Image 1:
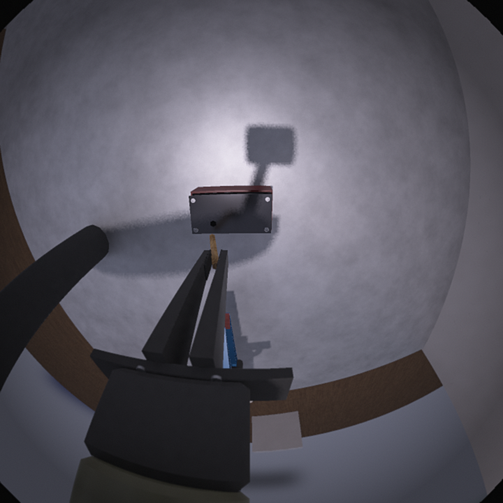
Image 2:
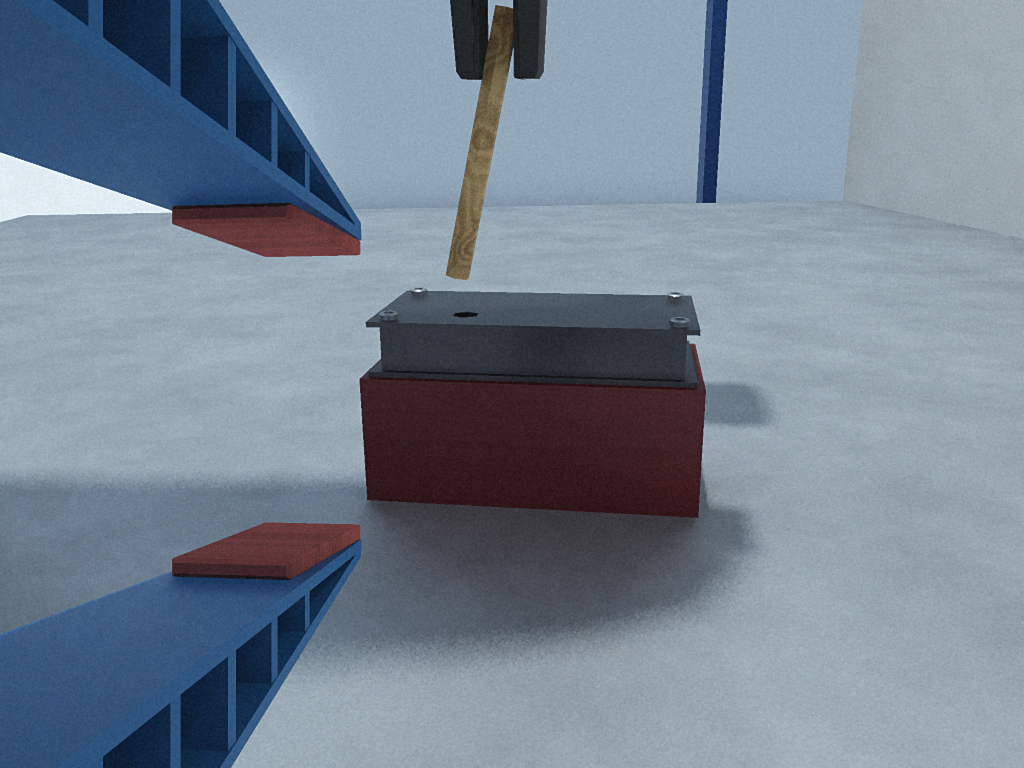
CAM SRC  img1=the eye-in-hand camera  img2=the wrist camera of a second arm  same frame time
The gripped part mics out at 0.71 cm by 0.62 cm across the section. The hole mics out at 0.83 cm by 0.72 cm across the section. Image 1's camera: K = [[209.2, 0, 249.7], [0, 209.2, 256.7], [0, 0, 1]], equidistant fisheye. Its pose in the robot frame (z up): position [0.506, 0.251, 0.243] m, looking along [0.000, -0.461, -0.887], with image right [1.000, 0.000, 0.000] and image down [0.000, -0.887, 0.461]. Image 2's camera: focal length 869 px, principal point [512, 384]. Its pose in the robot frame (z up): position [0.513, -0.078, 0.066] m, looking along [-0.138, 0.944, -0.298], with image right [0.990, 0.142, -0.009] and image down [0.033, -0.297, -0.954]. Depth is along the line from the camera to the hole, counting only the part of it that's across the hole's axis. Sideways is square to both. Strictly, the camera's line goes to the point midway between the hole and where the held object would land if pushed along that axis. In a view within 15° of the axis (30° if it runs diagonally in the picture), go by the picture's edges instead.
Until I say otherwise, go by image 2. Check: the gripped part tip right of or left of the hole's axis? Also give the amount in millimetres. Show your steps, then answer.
Tip at [457, 276], hole at [465, 314]
Gap along the axis ≈ 13.6 mm
Pushed straight in, it lands at [458, 323]
Its miss has a component of 7.1 px left
Scale that way ≈ 3.38 px/mm
Offset = 7.1 / 3.38 = 2.1 mm
=> 2.1 mm left
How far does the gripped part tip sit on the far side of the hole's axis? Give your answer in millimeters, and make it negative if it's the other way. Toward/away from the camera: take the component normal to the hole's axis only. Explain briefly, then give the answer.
Image 2: tip at [457, 276], hole at [465, 314]
Image 1: tip at [212, 236], hole at [213, 223]
Let g be the gap along the axis, d the offset away from image 2's camera, and s the offset to the right in image 2
s ≈ -2.1 mm
In image 2 it looks 10.8 mm out along the axis: 0.98 g + 0.22 d = 10.8
In image 1 it looks 13.8 mm out along the axis: 0.35 g - 0.7 d - 0.62 s = 13.8
Solving: g = 13.5 mm, d = -11.1 mm
=> -11.1
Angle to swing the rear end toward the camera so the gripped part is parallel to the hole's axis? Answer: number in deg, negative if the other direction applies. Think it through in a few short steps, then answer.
If it were straight, the gripped part would be seen about 80° from end-on
It's seen about 79° from end-on
Its rear end leans 80 - 79 = 1° toward the camera, so its tip points away from the camera
=> -1
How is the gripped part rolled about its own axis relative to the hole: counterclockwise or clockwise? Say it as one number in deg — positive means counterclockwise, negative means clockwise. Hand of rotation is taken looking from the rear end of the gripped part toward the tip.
0
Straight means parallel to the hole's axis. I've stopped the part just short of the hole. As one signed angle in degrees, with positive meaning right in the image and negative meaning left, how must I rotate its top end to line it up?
-12°
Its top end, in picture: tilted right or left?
right
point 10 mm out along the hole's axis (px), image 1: [211, 226]
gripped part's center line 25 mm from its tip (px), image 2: [473, 189]
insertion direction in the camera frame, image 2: [0.01, 0.95, 0.30]
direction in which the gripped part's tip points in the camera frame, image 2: [-0.20, 0.93, 0.30]
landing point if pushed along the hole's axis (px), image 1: [214, 232]
